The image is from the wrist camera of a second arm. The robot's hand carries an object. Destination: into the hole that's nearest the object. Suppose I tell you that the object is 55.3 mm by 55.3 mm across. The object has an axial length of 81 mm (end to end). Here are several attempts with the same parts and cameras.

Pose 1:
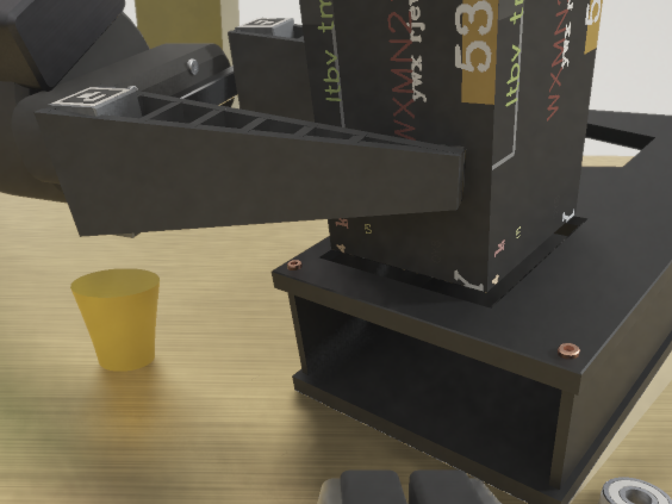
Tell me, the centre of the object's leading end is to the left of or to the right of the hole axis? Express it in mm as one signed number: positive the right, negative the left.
0.0

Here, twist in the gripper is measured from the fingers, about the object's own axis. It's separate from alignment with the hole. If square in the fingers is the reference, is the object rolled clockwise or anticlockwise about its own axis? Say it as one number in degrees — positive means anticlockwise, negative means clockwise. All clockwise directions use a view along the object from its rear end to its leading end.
-16

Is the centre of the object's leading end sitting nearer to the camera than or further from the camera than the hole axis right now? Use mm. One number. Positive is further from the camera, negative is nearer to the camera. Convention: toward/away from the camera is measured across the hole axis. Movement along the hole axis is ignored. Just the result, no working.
0.0

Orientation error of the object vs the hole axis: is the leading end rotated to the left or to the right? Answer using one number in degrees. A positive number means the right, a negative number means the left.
0

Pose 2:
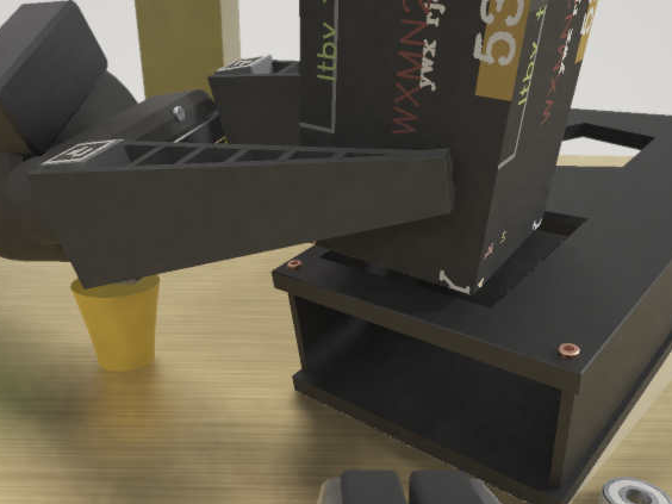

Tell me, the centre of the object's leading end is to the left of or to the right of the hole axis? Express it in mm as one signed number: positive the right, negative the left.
-8.6

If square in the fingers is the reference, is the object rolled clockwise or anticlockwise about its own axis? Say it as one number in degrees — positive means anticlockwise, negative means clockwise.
-11

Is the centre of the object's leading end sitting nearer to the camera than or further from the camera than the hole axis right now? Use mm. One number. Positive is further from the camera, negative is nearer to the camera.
-6.0

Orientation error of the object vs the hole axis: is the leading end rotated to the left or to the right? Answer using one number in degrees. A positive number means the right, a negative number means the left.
-8
